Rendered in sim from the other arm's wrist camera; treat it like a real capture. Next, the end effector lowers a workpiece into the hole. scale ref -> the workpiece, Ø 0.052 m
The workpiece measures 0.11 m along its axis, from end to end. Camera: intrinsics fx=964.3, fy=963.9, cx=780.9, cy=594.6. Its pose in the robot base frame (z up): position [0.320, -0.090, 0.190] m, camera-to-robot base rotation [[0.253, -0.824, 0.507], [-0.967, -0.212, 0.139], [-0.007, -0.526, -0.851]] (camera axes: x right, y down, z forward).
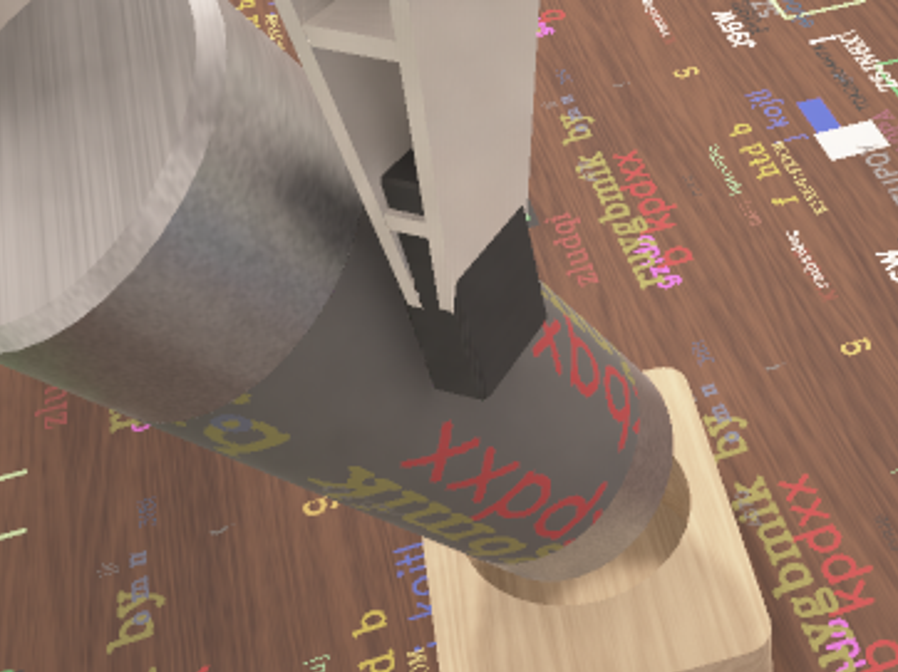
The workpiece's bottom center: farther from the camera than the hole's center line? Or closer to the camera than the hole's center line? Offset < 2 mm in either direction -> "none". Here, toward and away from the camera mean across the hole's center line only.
Closer
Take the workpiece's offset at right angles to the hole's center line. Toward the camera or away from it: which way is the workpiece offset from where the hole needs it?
Toward
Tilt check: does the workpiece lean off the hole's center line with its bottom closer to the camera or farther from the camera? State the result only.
Farther
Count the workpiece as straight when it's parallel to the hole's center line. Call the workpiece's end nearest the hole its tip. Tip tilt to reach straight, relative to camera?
9° toward the camera.
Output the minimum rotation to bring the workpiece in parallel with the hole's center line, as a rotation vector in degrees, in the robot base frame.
[16, 21, 0]
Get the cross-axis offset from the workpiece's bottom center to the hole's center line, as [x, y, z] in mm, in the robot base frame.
[1.2, 2.8, 0.0]
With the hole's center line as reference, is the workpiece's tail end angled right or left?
Left
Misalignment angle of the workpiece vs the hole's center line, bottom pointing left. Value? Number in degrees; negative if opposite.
-25
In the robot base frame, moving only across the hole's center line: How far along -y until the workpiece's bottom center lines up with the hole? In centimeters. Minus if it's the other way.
-0.28
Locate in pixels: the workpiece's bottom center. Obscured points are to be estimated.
(571, 468)
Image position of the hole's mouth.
(575, 507)
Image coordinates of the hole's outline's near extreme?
(603, 599)
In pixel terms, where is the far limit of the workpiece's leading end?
(538, 384)
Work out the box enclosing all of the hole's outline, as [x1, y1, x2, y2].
[459, 420, 689, 605]
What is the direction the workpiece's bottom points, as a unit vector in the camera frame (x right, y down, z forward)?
[0.36, 0.23, 0.91]
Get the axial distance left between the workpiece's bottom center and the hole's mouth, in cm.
1.66 cm
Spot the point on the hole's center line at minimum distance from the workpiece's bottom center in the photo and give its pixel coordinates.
(561, 461)
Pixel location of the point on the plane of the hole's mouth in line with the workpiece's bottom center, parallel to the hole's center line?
(585, 513)
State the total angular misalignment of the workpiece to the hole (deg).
27°
